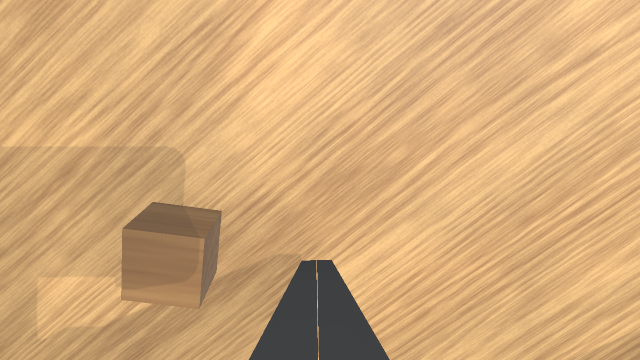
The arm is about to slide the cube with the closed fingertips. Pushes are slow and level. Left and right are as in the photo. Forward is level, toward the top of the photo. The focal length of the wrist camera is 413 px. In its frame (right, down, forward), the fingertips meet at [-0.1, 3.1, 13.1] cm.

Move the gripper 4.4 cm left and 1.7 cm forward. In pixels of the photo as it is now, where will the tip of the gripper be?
[173, 228]

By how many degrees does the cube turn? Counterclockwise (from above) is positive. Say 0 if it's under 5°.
31
